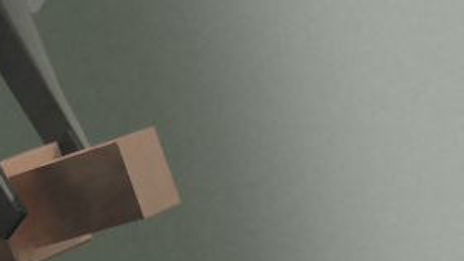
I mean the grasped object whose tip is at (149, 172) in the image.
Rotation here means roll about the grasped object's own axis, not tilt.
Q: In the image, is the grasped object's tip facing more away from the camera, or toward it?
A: toward

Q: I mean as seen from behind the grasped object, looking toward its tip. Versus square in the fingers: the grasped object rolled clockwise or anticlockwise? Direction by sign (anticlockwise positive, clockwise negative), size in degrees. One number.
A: -12

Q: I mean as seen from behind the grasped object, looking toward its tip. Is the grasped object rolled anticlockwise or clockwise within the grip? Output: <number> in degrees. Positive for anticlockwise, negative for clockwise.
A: -12

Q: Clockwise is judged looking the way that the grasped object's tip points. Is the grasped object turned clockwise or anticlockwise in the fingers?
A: clockwise
